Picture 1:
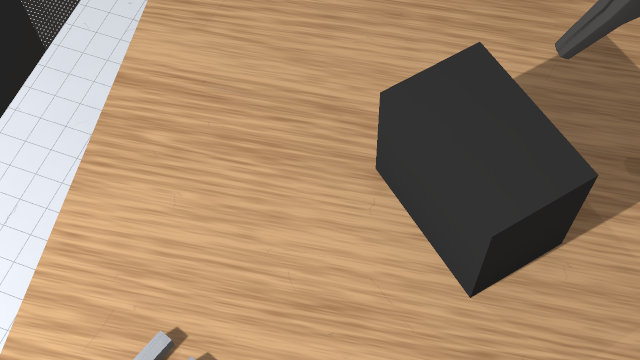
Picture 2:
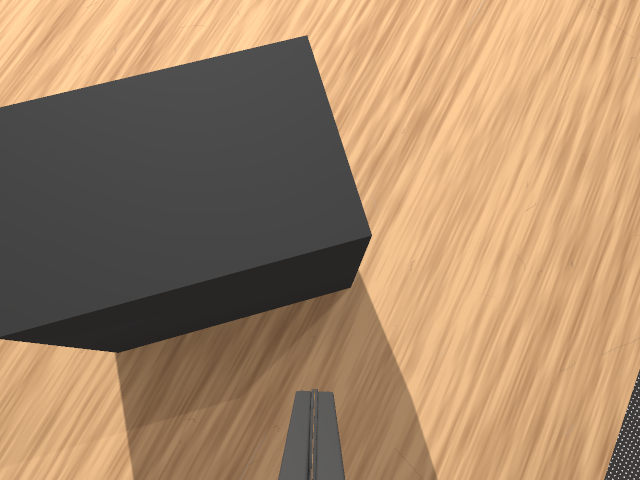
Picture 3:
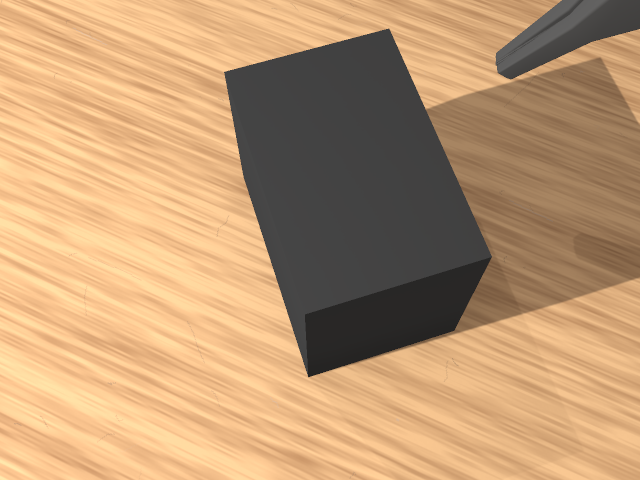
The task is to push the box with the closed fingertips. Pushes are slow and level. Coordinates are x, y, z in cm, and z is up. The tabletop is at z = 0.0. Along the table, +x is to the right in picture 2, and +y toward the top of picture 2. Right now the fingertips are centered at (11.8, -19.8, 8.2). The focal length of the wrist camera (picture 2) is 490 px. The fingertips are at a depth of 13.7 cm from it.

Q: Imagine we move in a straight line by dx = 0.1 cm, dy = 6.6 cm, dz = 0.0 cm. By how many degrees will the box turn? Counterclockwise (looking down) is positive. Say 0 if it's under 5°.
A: 19
